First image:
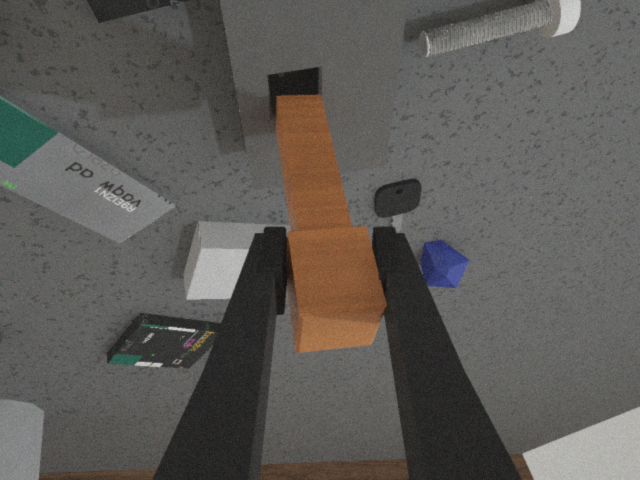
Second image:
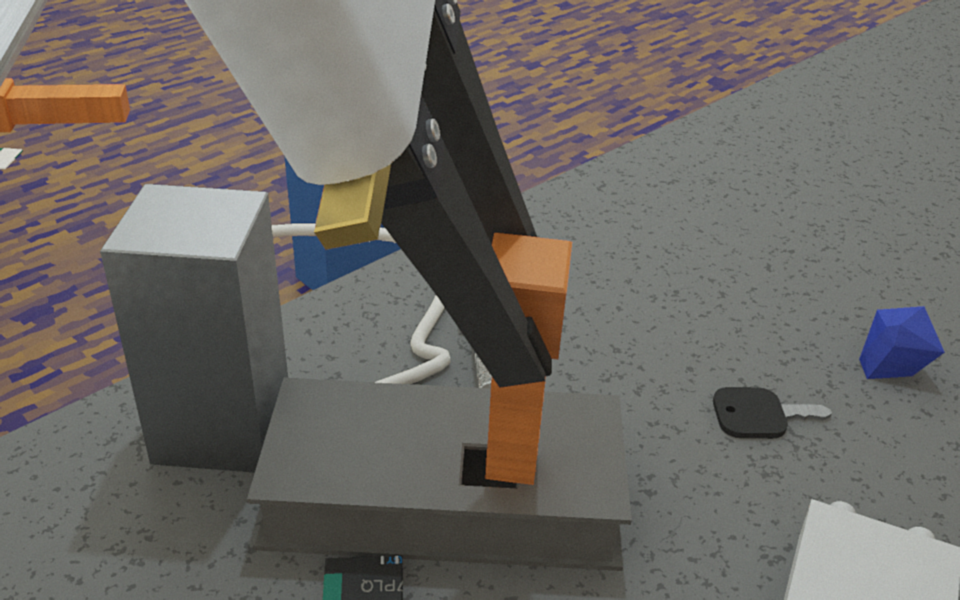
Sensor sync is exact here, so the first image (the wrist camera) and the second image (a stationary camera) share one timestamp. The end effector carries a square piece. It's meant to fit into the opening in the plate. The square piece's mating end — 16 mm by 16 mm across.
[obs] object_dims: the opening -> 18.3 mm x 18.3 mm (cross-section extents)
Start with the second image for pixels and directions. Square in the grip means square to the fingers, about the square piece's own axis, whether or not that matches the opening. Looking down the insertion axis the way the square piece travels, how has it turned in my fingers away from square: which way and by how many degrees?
Clockwise, 5 degrees

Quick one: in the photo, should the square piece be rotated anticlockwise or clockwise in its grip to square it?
It should be rotated anticlockwise in its grip.

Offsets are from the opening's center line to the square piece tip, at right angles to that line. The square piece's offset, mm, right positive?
7.5 mm

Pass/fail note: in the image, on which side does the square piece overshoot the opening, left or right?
Right

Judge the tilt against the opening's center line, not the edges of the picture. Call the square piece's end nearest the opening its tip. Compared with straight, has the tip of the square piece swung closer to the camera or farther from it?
farther

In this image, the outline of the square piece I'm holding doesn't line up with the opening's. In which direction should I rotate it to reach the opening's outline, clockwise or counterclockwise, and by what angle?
Counterclockwise, 5°.

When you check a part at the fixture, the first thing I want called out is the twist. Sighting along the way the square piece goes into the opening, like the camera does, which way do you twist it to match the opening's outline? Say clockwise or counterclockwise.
counterclockwise

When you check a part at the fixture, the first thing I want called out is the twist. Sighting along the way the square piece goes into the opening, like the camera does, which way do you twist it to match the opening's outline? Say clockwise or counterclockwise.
counterclockwise
